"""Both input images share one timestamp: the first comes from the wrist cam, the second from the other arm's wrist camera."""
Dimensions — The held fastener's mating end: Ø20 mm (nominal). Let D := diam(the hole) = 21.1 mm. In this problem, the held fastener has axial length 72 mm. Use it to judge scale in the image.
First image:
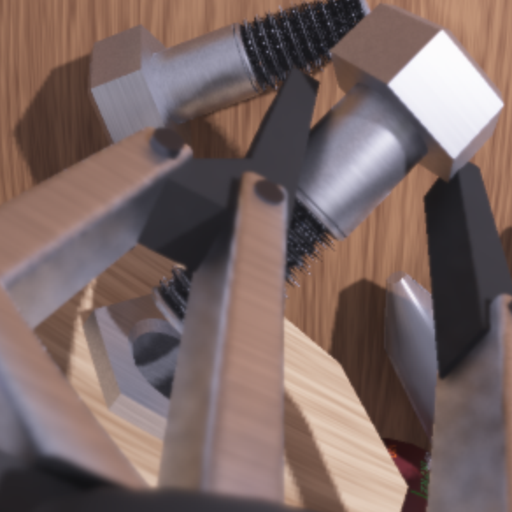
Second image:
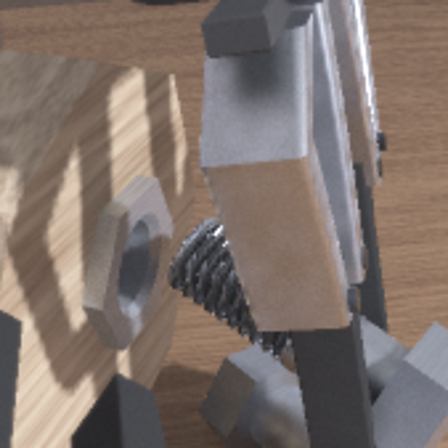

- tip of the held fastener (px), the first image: (186, 326)
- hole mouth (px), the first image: (182, 364)
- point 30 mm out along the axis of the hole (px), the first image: (266, 259)
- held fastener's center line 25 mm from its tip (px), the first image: (278, 234)
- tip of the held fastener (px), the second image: (191, 250)
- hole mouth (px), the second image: (140, 265)
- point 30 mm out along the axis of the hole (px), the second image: (262, 292)
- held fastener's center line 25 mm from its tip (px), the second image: (278, 310)
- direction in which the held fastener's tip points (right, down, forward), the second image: [-0.75, -0.56, 0.36]
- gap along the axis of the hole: 10.8 mm
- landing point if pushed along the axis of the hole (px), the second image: (149, 241)
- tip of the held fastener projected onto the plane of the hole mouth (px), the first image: (158, 362)
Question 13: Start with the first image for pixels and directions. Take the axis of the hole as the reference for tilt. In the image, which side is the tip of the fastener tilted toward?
Left
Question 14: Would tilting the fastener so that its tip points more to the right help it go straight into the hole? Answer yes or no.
yes
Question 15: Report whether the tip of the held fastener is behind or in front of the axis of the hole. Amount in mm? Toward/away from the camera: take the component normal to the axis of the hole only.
5.0 mm in front
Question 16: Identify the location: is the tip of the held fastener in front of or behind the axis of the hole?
in front
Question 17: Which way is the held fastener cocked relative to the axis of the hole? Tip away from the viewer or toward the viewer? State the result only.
toward
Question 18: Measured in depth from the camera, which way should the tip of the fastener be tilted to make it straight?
Away from the camera
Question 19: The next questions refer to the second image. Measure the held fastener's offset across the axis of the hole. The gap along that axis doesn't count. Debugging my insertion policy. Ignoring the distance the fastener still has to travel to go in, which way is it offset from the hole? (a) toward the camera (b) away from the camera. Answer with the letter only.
b
